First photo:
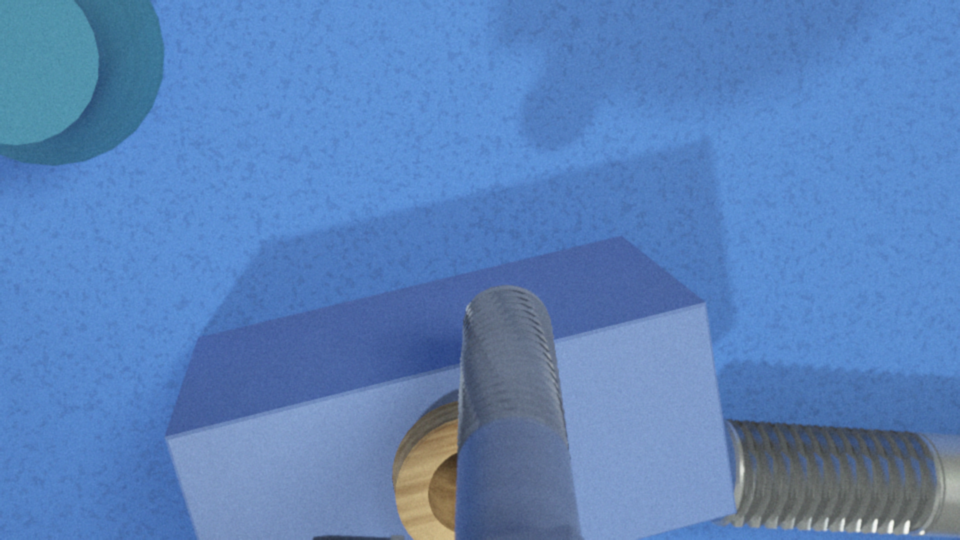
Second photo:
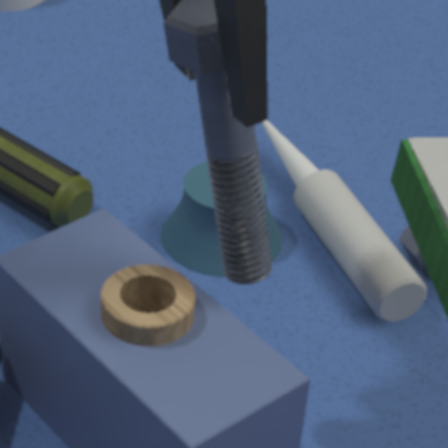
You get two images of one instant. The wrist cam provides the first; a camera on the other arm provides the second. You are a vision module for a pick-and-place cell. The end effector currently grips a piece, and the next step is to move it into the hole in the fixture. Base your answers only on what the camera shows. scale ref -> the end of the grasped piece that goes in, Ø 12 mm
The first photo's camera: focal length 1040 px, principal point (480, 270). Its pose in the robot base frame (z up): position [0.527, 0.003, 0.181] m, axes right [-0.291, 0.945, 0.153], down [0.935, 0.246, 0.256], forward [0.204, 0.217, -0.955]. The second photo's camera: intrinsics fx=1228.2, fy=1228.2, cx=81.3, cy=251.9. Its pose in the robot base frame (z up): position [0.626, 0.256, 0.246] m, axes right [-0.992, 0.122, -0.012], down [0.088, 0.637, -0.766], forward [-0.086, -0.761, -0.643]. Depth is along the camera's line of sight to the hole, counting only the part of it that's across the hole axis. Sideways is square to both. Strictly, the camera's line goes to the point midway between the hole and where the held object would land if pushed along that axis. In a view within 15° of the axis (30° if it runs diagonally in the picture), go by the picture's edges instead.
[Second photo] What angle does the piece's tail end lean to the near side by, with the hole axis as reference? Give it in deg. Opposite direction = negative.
-4
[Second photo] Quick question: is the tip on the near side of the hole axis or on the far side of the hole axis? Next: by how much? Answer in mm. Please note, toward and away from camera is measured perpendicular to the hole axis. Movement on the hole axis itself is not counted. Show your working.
The second photo: tip at (248, 271), hole at (148, 293)
The first photo: tip at (506, 323), hole at (475, 491)
Let g be the gap along the axis, d the offset away from the second photo's camera, and s the offset to the right in the second photo
s ≈ 23.4 mm
In the second photo it looks 6.3 mm out along the axis: 0.74 g + 0.67 d - 0.04 s = 6.3
In the first photo it looks -19.5 mm out along the axis: 0.47 g - 0.64 d - 0.6 s = -19.5
Solving: g = 1.2 mm, d = 9.4 mm
So: Far side, 9.4 mm
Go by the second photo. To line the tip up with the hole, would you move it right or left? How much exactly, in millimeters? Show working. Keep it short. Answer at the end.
Tip at (248, 271), hole at (148, 293)
Gap along the axis ≈ 1.2 mm
Pushed straight in, it lands at (247, 274)
Its miss has a component of 98.1 px right
Scale that way ≈ 4.19 px/mm
Offset = 98.1 / 4.19 = 23.4 mm
So: Left, 23.4 mm
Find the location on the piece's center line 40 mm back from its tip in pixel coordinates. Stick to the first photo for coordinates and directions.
(515, 495)
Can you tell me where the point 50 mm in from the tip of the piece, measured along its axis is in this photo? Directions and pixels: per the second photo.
(223, 87)
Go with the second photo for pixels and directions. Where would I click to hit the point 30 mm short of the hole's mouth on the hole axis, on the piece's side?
(151, 193)
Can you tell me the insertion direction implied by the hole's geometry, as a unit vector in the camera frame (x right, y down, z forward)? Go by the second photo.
[0.01, 0.77, 0.64]
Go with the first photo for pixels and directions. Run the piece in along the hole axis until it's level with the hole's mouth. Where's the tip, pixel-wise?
(505, 321)
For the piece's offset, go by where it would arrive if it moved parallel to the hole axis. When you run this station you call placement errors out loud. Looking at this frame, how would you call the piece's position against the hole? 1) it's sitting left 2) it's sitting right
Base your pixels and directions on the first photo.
2
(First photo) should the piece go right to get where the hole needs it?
no
